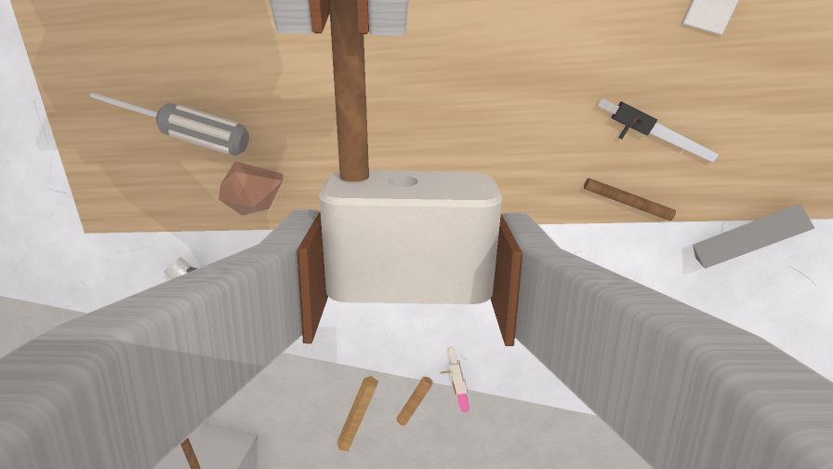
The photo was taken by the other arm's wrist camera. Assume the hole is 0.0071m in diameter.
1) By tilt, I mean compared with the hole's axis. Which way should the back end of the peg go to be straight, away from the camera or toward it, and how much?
Toward the camera, 3.3 degrees.
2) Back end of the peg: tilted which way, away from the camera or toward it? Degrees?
Away from the camera, 3.3°
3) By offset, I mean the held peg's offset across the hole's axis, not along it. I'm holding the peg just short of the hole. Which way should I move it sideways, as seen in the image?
Right.
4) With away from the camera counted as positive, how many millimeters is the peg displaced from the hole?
1.9 mm
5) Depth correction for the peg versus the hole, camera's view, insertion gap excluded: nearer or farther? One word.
nearer
